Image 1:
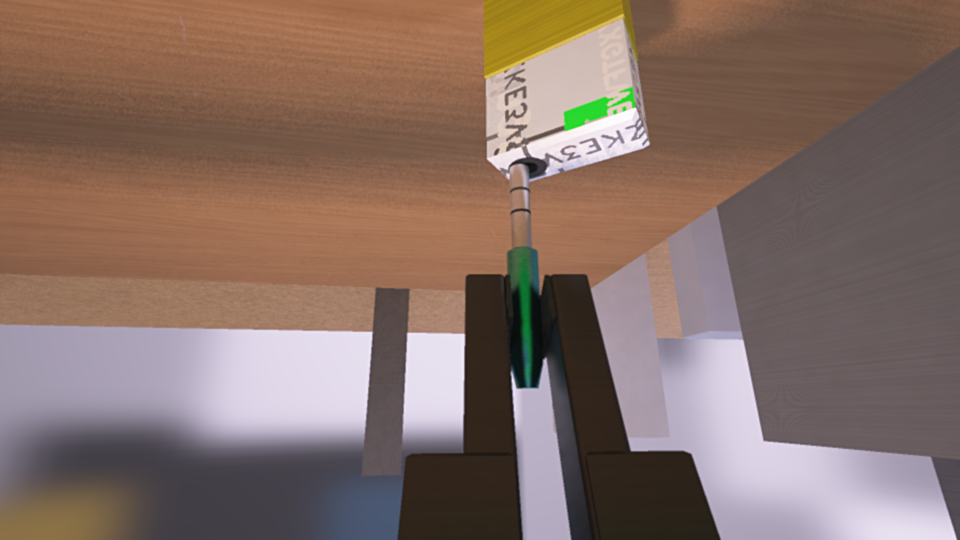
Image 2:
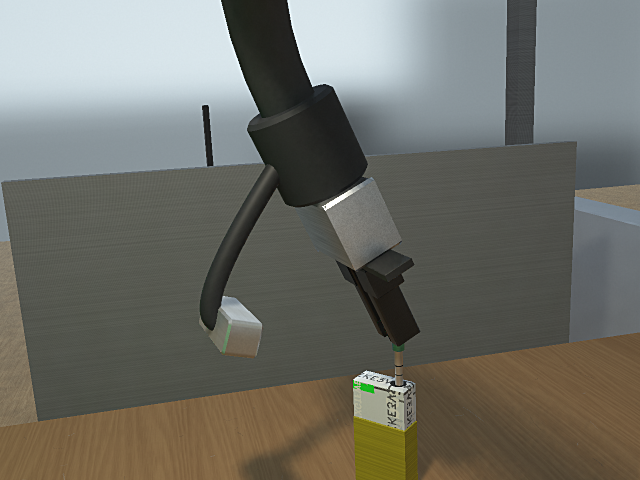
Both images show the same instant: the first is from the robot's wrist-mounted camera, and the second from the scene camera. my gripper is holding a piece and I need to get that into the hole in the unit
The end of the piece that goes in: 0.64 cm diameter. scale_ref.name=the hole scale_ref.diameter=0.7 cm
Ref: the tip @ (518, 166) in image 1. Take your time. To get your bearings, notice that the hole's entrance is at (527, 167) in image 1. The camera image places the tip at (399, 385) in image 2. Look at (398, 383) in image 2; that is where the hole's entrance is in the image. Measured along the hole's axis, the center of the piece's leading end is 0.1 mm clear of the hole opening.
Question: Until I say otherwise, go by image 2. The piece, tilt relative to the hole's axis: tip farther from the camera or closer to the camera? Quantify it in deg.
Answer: 0°
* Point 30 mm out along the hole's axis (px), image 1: (531, 253)
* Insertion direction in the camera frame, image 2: [0.05, 0.97, 0.22]
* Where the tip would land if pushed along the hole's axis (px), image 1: (518, 166)
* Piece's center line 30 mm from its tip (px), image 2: (398, 349)
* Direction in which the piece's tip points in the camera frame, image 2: [0.05, 0.97, 0.22]
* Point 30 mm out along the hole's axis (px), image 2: (397, 347)
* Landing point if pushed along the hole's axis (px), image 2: (399, 385)
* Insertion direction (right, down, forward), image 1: [-0.01, -0.95, 0.31]
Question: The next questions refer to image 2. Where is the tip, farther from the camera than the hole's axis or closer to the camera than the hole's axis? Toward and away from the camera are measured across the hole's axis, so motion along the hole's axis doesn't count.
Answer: Closer
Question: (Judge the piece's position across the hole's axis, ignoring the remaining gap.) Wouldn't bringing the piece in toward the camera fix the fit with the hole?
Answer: No
